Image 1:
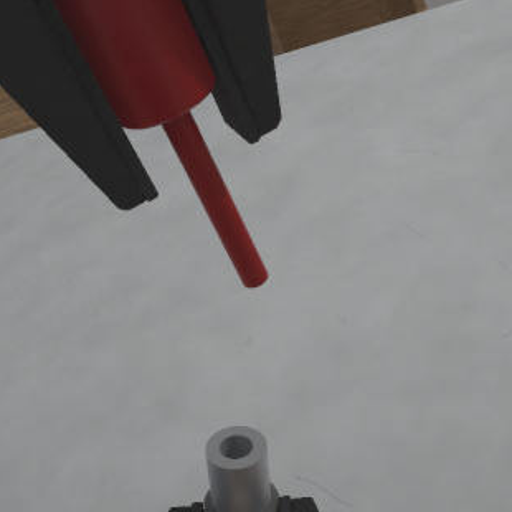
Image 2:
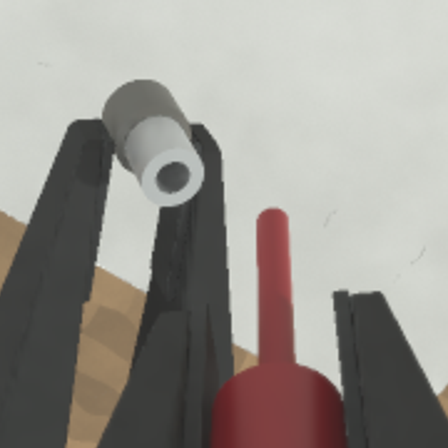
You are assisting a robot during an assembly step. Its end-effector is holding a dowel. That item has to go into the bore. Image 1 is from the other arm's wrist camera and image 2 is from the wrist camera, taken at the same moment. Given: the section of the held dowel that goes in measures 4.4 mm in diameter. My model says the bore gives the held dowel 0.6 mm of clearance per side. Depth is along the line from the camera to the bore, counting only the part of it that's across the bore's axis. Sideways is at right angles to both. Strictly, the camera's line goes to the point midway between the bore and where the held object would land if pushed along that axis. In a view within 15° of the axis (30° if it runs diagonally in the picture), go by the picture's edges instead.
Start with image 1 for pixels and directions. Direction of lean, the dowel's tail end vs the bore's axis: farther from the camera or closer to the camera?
closer

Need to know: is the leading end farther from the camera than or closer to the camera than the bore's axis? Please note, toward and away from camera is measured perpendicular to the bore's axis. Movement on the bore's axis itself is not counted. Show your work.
Image 1: leading end at [256, 280], bore at [236, 446]
Image 2: leading end at [272, 219], bore at [173, 177]
Let g be the gap along the axis, d the offset away from image 1's camera, and s the offset to the right in image 1
s ≈ 5.7 mm
In image 1 it looks 25.3 mm out along the axis: 0.74 g + 0.67 d - 0.02 s = 25.3
In image 2 it looks 11.7 mm out along the axis: 0.56 g - 0.7 d + 0.45 s = 11.7
Solving: g = 26.8 mm, d = 8.4 mm
So: farther

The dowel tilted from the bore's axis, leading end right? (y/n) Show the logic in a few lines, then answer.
Leading end at [256, 280]
30 mm back along its center line: [178, 122]
If it were straight, that would be at [243, 97]
The difference has a component of 66.8 px left
At about 7.12 px/mm, that's 66.8 / 7.12 = 9.4 mm
Its tail end leans asin(9.4 / 30) = 18° that way, so its leading end points right
So: yes
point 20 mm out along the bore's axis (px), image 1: [226, 347]
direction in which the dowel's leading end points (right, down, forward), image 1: [0.36, 0.76, 0.54]
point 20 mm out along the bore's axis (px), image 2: [210, 247]
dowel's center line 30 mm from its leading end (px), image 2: [277, 386]
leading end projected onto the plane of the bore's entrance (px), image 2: [214, 129]
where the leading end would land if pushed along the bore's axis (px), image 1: [266, 411]

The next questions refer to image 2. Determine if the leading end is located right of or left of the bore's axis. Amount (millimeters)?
right, 9.5 mm

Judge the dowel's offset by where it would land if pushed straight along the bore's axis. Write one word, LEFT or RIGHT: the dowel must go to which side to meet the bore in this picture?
LEFT
